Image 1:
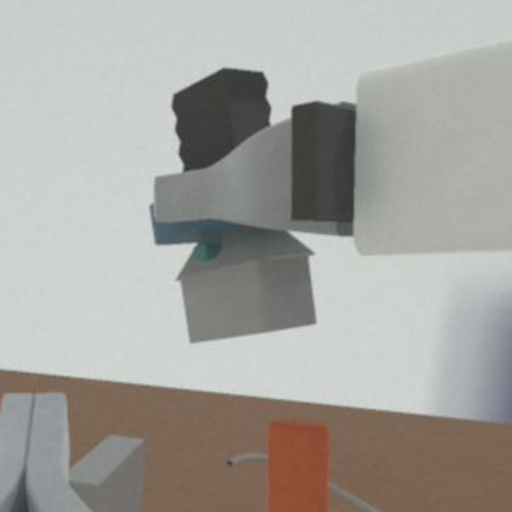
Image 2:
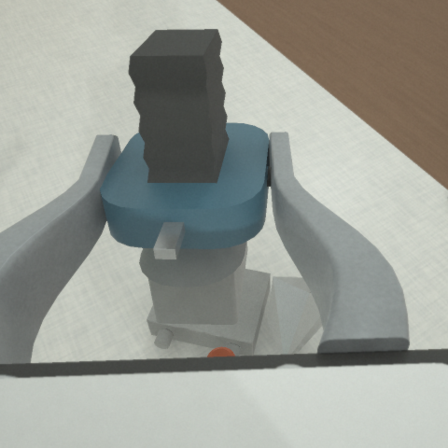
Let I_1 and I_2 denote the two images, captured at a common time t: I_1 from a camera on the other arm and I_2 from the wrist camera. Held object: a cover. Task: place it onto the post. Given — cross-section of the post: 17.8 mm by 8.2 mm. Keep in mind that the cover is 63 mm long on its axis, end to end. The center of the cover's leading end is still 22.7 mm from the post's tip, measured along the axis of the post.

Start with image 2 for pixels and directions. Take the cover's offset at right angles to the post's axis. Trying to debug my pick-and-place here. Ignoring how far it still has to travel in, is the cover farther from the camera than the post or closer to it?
Farther

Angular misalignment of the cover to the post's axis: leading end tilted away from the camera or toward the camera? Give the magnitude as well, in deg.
Toward, 8 degrees

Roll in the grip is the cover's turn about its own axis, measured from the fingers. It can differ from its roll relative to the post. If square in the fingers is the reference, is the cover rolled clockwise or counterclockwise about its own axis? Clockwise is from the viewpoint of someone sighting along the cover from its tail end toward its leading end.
Clockwise

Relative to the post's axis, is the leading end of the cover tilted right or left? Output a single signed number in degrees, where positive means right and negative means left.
1

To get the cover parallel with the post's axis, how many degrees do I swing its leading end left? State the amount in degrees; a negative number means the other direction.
1

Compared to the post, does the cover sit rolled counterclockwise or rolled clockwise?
Clockwise

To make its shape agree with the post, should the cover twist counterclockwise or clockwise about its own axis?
Counterclockwise

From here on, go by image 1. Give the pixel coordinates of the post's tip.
[297, 422]

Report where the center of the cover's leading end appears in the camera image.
[251, 334]

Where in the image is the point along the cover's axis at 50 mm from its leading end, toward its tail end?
[224, 137]

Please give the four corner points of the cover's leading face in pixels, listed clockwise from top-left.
[187, 344], [239, 335], [319, 323], [266, 332]

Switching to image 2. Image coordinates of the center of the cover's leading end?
[205, 282]

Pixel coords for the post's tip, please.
[220, 373]

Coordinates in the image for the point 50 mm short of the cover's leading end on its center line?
[184, 103]

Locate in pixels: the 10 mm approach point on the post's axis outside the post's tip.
[218, 352]

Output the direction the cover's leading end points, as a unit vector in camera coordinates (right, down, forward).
[0.03, 0.86, 0.51]

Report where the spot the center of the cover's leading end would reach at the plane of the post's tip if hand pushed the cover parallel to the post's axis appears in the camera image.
[211, 332]

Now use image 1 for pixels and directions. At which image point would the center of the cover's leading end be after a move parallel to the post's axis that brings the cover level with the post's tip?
[252, 418]
